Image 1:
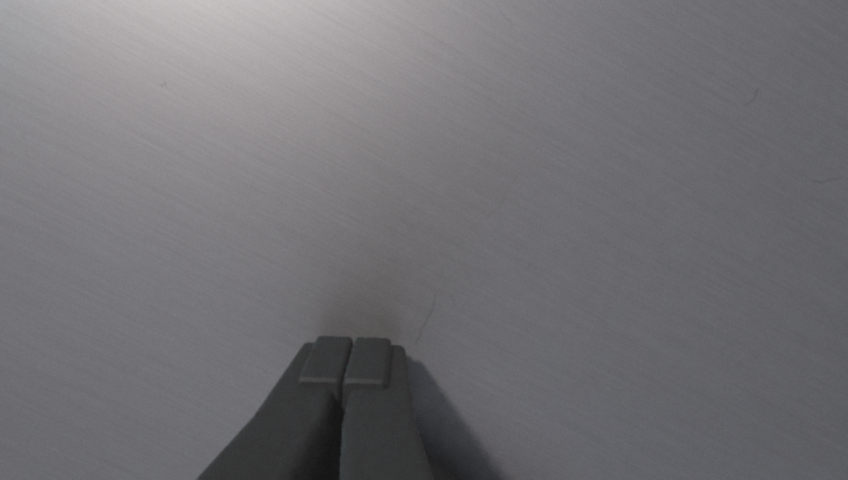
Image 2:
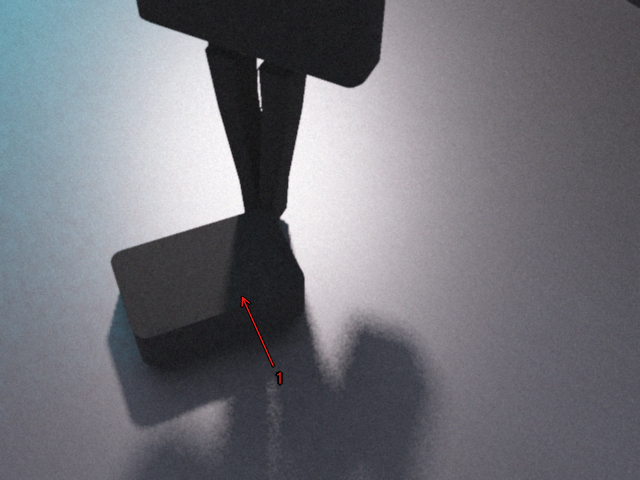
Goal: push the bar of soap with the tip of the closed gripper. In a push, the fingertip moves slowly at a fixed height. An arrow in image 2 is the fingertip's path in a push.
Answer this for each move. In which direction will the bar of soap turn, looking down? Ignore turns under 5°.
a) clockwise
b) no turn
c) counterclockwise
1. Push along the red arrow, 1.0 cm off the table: c
